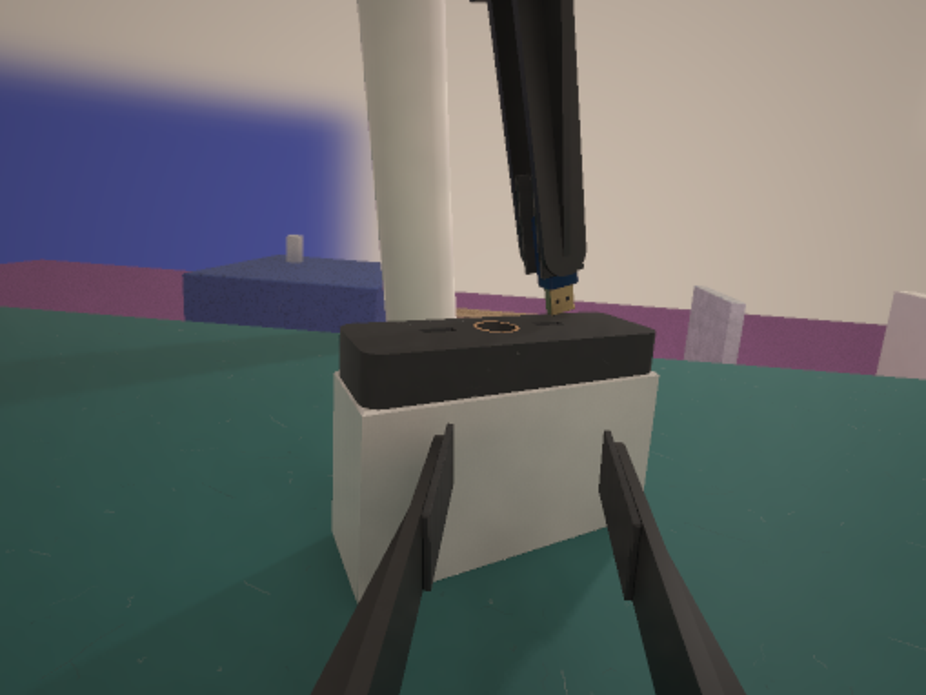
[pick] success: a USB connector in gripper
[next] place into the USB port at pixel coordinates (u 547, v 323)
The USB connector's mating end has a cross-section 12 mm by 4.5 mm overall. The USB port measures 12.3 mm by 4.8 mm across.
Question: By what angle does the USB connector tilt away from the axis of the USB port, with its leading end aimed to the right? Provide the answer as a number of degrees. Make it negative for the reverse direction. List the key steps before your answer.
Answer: Leading end at [560, 311]
10 mm back along its center line: [558, 289]
If it were straight, that would be at [562, 288]
The difference has a component of 4.1 px to the left
At about 2.35 px/mm, that's 4.1 / 2.35 = 1.7 mm
Its top leans asin(1.7 / 10) = 10° that way, so its leading end points to the right
So: 10

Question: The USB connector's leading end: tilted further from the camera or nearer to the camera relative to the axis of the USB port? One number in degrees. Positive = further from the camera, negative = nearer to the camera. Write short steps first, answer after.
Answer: If it were straight, the USB connector would be seen about 79° from end-on
It's seen about 71° from end-on
Its top leans 79 - 71 = 8° nearer to the camera, so its leading end points further from the camera
So: 8

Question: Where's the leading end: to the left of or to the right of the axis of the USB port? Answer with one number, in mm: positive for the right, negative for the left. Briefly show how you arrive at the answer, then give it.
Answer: Leading end at [560, 311], USB port at [547, 323]
Gap along the axis ≈ 1.4 mm
Pushed straight in, it lands at [560, 314]
Its miss has a component of 11.6 px to the right
Scale that way ≈ 2.43 px/mm
Offset = 11.6 / 2.43 = 4.8 mm
So: 4.8

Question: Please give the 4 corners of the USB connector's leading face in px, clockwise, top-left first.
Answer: [546, 313], [568, 306], [575, 309], [552, 316]

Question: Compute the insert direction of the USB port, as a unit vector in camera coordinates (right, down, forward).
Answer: [-0.07, 0.98, 0.19]

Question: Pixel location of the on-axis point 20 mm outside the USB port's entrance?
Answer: [552, 273]

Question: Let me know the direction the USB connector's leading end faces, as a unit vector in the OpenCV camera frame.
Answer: [0.12, 0.95, 0.29]
